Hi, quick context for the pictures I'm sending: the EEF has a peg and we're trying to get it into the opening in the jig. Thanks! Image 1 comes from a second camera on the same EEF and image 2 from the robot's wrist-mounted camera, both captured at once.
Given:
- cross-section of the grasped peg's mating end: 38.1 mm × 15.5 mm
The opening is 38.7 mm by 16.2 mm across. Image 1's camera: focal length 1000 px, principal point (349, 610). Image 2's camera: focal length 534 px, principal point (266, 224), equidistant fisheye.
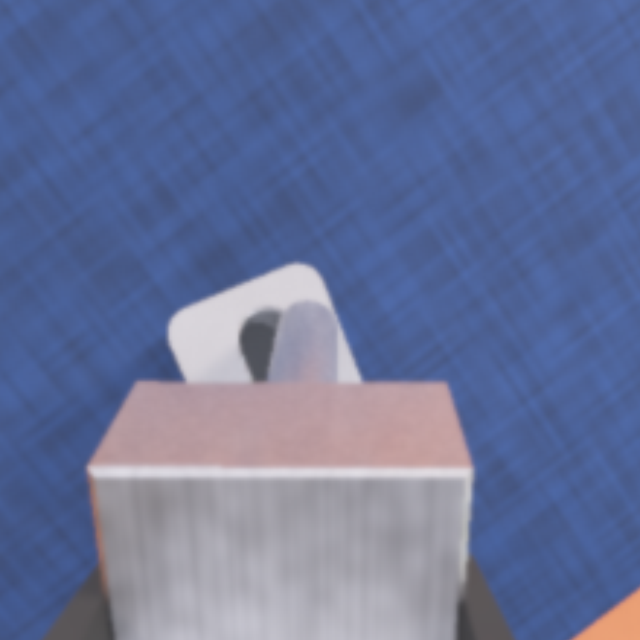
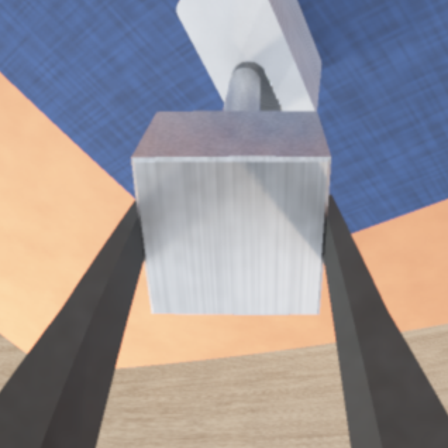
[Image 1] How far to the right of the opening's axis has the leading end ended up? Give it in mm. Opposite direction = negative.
+5.6
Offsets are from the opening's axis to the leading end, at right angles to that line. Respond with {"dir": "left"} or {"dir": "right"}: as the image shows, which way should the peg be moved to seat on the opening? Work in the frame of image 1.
{"dir": "left"}
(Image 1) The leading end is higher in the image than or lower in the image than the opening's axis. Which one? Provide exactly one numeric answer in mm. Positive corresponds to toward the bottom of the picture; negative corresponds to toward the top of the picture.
-1.8
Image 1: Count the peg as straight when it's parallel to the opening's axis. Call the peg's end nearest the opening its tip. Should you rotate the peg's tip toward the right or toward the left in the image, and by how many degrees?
Toward the left, 8°
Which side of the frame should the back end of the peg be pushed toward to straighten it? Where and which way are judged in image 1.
Right
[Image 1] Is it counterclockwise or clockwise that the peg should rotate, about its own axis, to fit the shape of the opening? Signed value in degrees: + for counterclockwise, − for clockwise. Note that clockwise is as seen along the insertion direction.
+21
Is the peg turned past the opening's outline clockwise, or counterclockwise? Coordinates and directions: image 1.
clockwise
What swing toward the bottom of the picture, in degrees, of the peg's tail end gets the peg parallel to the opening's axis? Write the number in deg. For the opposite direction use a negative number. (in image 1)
-18
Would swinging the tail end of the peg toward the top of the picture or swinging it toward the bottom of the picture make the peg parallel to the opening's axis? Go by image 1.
up
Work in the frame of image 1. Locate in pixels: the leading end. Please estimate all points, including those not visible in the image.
(308, 372)
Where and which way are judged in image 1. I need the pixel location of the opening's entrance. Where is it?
(285, 380)
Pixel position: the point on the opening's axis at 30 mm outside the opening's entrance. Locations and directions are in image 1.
(295, 378)
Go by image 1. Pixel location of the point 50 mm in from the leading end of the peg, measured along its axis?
(302, 438)
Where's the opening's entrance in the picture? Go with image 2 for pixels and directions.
(257, 93)
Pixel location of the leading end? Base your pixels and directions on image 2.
(245, 103)
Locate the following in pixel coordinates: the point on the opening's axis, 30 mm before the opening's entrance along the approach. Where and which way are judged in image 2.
(248, 128)
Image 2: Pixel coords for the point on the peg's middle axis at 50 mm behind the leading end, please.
(241, 138)
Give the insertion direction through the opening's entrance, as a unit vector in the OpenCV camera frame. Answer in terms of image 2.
[0.13, -0.73, 0.67]
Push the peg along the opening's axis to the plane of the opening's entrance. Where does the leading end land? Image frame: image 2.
(247, 95)
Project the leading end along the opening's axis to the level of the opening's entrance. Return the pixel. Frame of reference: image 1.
(305, 373)
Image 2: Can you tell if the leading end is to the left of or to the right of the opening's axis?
left
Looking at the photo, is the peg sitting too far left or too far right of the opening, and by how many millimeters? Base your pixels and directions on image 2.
Too far left, 5.1 mm
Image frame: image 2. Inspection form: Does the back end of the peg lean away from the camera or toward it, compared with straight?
The back end leans 19° toward the camera.
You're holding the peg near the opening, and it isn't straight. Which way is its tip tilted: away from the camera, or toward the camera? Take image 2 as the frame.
away
